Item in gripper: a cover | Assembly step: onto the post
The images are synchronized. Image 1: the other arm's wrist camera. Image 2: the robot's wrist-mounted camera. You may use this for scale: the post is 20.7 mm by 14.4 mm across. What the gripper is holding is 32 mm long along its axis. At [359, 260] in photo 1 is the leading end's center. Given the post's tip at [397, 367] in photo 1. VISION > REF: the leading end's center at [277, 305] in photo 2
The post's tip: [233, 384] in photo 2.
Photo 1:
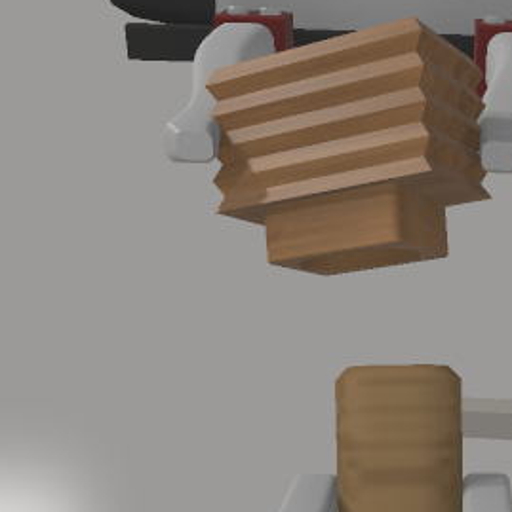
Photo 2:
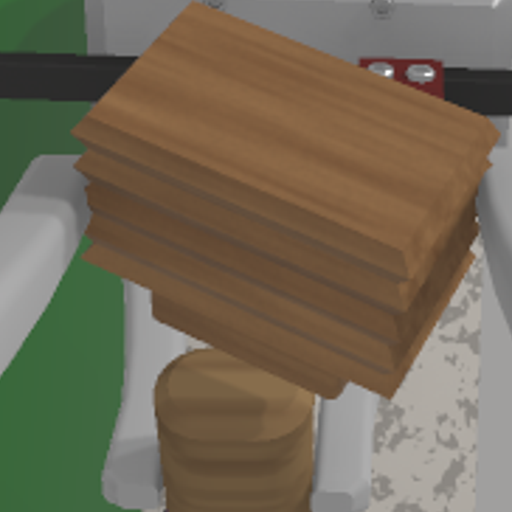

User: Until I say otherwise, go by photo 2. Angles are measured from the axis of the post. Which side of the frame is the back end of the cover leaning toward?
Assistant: Right
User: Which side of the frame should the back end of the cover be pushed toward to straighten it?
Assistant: Left
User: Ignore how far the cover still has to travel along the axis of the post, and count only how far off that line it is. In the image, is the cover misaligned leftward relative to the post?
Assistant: No
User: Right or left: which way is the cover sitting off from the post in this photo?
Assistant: right
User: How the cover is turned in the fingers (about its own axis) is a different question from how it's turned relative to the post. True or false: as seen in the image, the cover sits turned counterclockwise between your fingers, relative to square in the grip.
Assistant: False
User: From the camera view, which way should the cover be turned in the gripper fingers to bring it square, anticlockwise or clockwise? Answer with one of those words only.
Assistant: anticlockwise
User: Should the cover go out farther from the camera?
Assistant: Yes
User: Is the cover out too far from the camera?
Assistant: No
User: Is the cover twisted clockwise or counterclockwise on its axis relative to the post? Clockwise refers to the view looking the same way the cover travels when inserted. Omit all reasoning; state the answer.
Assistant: Clockwise
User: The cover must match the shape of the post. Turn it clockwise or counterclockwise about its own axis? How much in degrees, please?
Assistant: Counterclockwise, 26°
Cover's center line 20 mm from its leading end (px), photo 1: [350, 137]
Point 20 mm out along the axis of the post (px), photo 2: [227, 285]
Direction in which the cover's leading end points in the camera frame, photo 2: [-0.09, 0.70, 0.71]
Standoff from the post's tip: 17.8 mm
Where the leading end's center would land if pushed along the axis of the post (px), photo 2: [279, 392]
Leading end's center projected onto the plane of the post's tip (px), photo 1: [362, 368]
